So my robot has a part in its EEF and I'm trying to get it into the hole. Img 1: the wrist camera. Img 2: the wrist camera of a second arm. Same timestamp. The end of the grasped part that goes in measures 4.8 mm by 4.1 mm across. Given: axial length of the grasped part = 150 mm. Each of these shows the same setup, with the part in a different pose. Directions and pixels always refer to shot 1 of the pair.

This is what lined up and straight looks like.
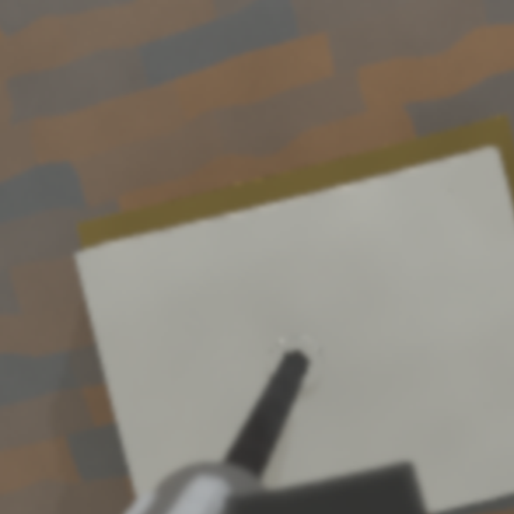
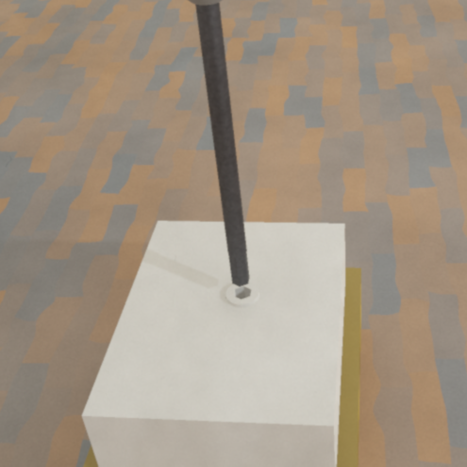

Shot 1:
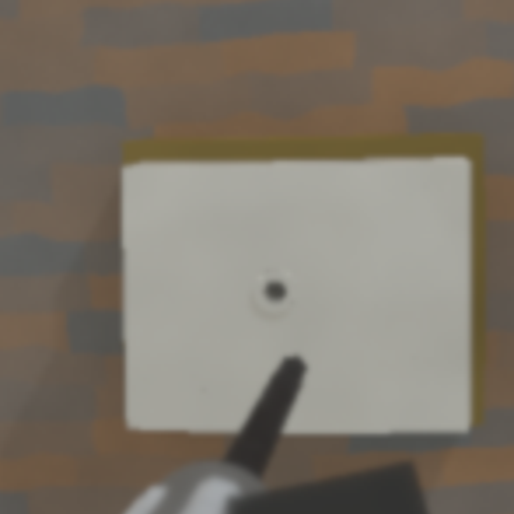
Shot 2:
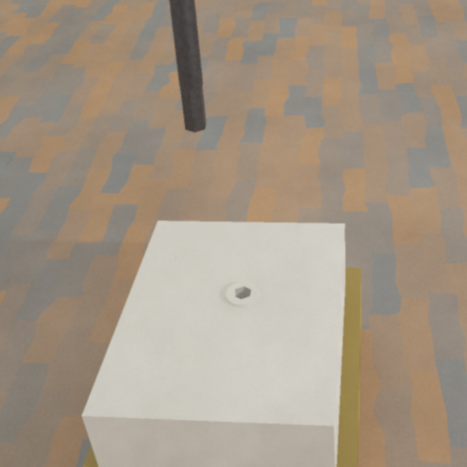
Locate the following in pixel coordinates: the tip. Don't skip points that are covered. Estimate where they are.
x=293, y=368

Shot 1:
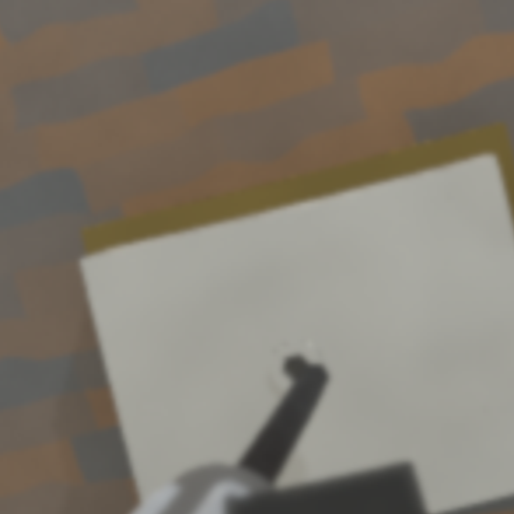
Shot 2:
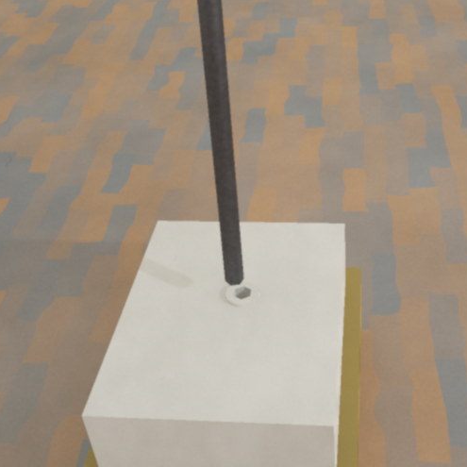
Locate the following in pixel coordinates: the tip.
x=315, y=376
